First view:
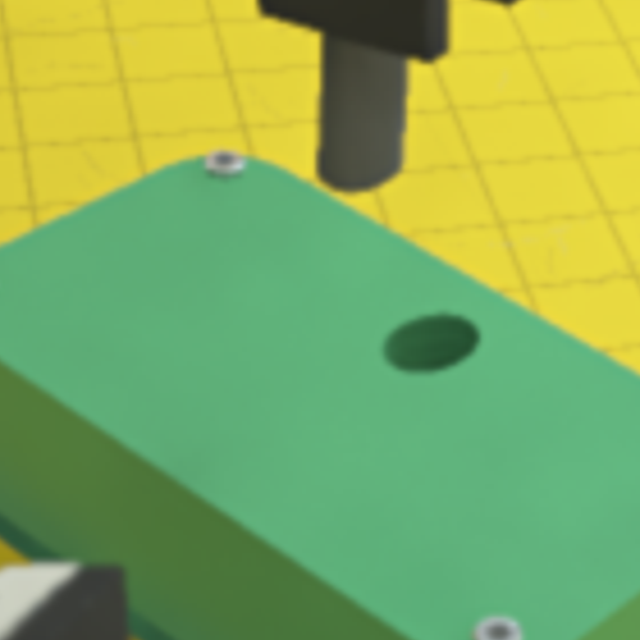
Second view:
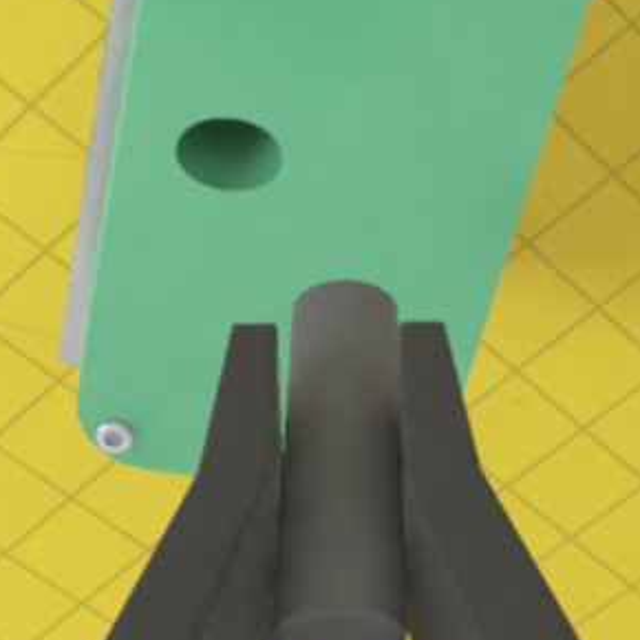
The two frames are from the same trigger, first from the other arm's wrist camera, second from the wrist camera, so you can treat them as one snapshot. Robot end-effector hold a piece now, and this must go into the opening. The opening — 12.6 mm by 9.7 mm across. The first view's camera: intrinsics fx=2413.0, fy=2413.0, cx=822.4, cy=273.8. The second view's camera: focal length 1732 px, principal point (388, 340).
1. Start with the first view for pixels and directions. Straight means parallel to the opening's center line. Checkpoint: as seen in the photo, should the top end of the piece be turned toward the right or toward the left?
left
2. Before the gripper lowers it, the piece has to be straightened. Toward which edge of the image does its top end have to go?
Left
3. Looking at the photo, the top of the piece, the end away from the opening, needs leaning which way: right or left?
left
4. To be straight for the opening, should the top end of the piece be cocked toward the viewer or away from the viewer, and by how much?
Toward the viewer, 3°
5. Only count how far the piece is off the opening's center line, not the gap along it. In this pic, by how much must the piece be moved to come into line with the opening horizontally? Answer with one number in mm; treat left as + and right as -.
-8 mm
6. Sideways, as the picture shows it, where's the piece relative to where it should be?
Too far left
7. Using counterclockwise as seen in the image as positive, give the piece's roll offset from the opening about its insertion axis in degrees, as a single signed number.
13
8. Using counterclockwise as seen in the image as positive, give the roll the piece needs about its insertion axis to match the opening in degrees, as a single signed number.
-13
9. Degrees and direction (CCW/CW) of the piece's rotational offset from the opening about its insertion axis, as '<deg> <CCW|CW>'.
13 CCW
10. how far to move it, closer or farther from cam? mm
farther, 9 mm
